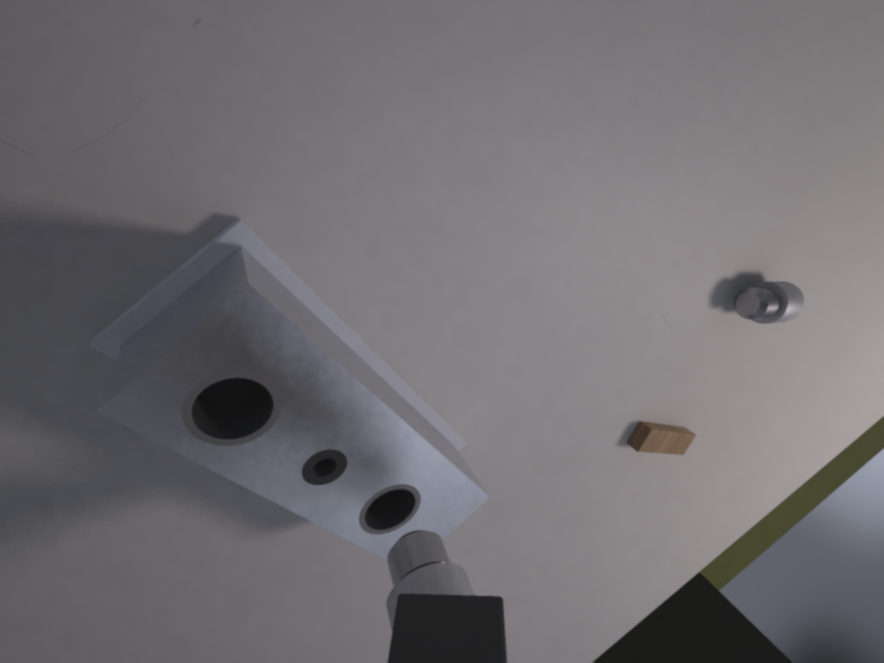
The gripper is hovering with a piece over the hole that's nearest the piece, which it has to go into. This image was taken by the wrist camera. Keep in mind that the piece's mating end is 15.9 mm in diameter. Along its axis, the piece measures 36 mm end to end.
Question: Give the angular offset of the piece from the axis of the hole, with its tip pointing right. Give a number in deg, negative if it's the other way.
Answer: 6
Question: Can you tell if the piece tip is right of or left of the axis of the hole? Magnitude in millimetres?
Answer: 1.8 mm right
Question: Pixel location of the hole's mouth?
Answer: (390, 509)
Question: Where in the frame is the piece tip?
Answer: (412, 544)
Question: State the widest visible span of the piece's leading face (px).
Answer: 41
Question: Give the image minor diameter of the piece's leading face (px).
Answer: 24
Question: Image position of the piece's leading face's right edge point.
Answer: (431, 535)
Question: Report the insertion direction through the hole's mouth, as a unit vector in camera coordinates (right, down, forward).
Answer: [-0.43, -0.43, 0.79]
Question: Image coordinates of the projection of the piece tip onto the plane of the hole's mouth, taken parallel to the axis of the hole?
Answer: (396, 507)
